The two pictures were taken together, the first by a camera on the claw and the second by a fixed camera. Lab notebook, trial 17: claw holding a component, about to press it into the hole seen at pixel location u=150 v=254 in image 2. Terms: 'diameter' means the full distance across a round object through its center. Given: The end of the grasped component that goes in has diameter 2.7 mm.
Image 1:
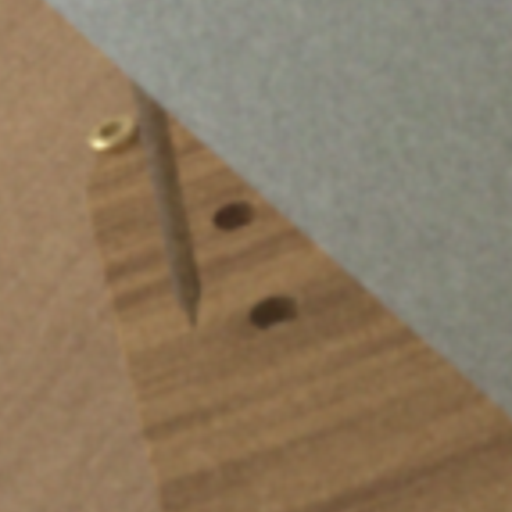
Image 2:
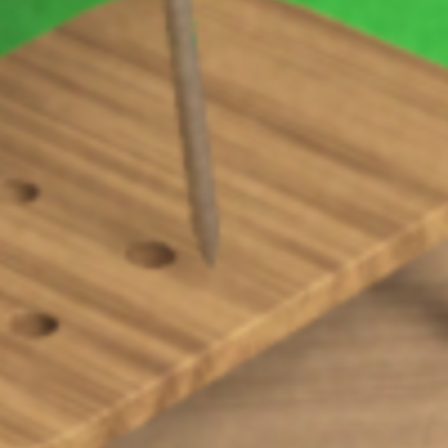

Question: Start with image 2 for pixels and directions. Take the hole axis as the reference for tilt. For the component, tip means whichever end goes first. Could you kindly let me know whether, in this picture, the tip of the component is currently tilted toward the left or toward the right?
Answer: The tip is tilted toward the right.

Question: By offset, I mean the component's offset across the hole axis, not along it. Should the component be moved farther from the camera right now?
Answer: Yes

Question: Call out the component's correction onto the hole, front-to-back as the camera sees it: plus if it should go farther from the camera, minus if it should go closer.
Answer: +5.1 mm

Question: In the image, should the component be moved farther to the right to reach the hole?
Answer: No
